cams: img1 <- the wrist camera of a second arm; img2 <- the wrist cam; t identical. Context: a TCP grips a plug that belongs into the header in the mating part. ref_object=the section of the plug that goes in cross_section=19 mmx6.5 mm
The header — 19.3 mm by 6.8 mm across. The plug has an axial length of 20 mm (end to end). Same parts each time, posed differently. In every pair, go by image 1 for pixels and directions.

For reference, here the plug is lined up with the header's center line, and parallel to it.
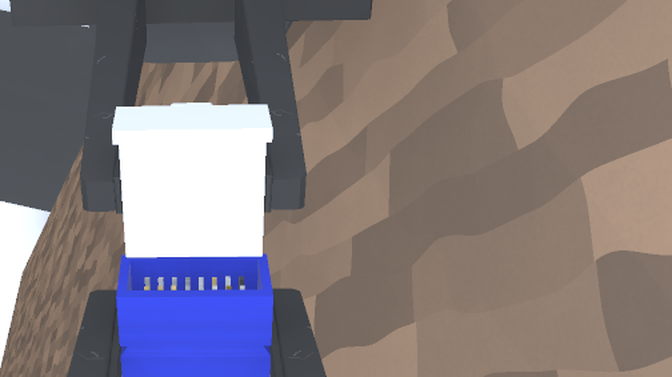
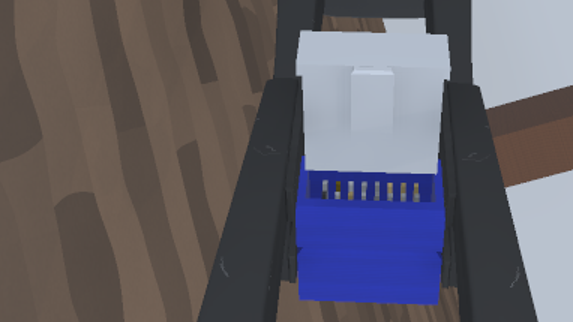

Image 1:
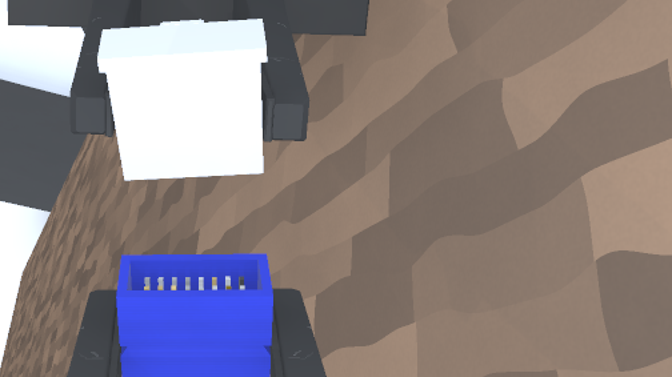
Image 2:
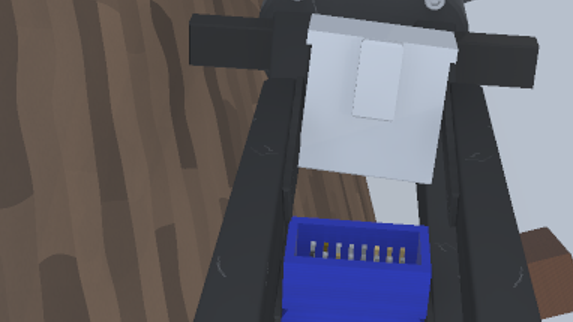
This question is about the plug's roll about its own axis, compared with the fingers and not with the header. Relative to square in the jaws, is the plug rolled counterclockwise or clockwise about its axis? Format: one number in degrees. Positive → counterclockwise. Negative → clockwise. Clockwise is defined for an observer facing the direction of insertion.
0

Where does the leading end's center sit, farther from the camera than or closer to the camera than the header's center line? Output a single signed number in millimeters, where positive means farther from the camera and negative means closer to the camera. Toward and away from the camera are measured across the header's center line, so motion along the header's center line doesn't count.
3.0

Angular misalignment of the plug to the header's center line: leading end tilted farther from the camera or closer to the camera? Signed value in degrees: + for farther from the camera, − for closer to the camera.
11
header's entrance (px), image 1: (194, 274)
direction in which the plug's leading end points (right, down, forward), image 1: [0.10, 0.80, 0.59]

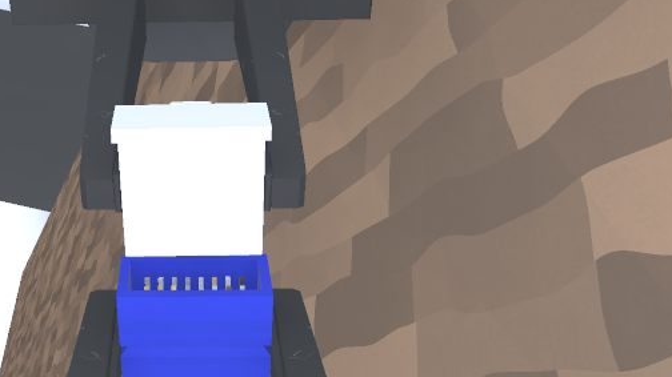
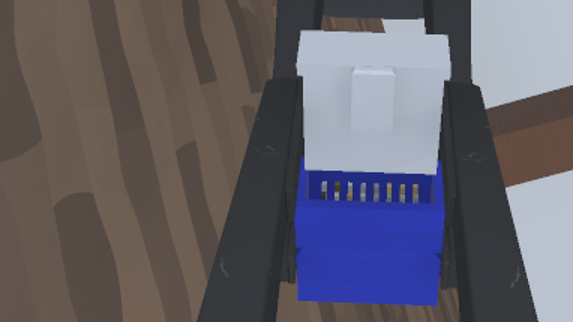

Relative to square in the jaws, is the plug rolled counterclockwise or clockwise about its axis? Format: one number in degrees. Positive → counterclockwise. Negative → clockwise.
0

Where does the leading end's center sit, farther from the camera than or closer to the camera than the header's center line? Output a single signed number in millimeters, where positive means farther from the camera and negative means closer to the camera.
0.0

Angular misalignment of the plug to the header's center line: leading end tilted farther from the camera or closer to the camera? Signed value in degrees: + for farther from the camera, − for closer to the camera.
0
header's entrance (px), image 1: (194, 274)
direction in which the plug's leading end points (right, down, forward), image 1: [0.03, 0.90, 0.43]

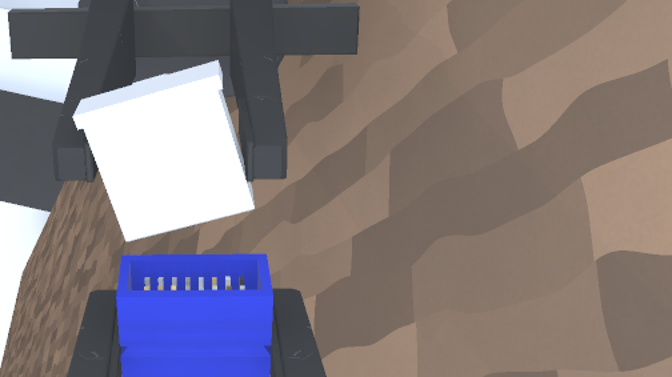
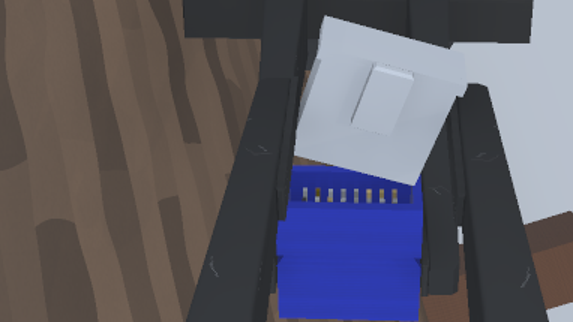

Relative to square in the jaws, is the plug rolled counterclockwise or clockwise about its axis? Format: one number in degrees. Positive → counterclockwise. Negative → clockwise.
-1

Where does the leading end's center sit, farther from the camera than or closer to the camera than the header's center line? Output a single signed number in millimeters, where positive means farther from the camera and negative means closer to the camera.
2.8

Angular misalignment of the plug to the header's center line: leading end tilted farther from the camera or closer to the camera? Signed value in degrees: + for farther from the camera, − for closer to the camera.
-7
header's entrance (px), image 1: (194, 274)
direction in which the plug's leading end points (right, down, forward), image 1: [0.30, 0.91, 0.29]
